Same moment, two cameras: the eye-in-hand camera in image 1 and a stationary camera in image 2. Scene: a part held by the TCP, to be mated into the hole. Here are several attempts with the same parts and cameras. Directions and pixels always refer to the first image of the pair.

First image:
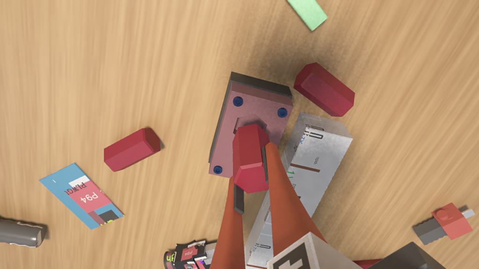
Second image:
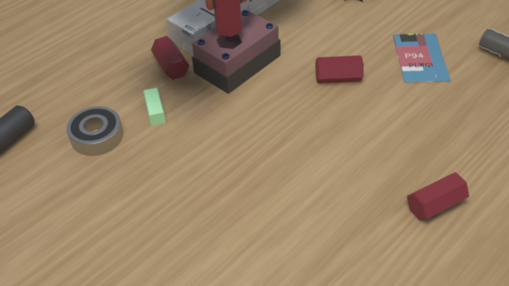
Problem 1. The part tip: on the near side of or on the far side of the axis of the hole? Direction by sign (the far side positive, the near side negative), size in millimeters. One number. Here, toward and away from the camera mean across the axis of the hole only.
0
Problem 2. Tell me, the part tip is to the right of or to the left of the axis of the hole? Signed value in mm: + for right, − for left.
0
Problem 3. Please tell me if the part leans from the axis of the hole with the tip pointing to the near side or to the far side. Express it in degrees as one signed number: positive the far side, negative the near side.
-4
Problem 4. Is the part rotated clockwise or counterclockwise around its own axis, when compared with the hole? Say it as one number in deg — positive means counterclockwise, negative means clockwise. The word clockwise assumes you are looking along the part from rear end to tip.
-3
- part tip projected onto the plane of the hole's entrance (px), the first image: [249, 128]

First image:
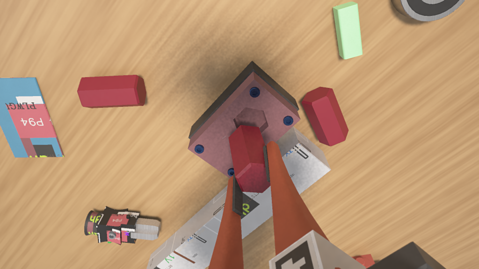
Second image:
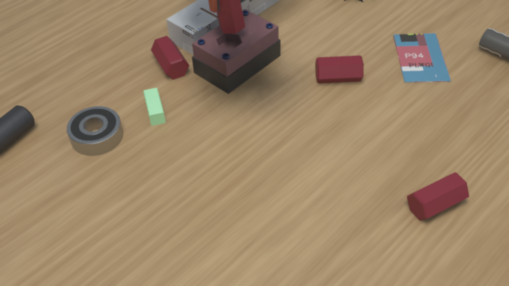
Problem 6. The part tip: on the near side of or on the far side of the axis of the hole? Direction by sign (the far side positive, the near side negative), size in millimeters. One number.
6
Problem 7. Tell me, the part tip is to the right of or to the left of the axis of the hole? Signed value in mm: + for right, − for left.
-4
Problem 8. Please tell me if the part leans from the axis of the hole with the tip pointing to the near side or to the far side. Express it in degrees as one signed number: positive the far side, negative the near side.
-4
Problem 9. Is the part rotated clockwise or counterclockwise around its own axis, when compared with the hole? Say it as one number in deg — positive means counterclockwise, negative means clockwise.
0
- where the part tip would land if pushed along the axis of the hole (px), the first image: [245, 131]

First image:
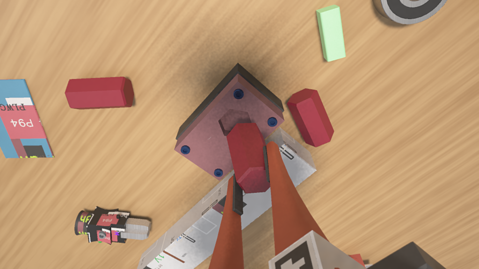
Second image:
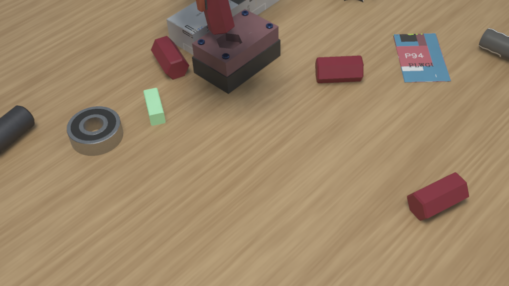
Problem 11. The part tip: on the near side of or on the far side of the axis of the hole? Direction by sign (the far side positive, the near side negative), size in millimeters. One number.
1
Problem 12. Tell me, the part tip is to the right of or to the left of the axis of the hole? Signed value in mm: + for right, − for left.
5
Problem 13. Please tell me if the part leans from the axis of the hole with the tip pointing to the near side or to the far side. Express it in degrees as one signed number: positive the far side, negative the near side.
-10
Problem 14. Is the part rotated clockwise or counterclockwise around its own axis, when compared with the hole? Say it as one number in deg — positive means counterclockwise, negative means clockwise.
7
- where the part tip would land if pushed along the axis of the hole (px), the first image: [244, 125]

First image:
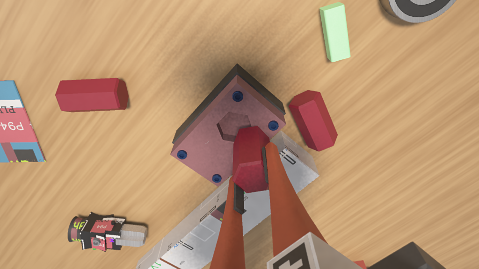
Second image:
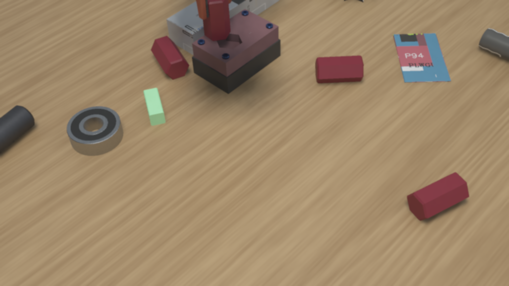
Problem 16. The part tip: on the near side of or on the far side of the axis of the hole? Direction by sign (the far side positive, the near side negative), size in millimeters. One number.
8
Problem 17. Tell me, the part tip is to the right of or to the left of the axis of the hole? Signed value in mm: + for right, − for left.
10
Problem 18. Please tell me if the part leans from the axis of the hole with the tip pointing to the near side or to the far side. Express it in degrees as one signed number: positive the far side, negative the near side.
0
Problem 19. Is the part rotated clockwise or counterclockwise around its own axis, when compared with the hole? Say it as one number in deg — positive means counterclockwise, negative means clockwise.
23
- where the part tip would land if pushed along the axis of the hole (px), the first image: [251, 138]

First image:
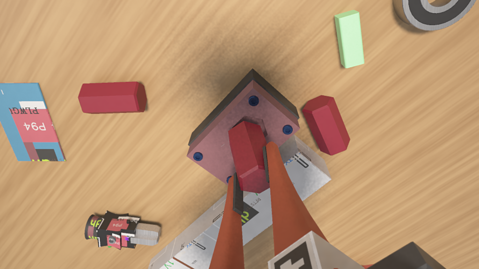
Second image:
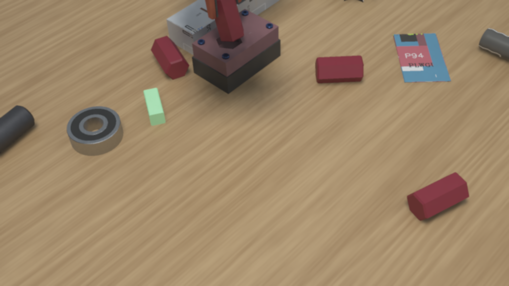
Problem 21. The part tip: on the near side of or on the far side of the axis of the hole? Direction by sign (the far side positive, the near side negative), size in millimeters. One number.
-1
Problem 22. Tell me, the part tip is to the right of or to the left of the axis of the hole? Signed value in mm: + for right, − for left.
-3
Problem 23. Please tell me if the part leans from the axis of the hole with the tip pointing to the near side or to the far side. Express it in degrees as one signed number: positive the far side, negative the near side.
-11
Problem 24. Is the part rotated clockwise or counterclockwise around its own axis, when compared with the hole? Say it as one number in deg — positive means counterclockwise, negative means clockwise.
-14
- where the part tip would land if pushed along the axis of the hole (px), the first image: [244, 129]
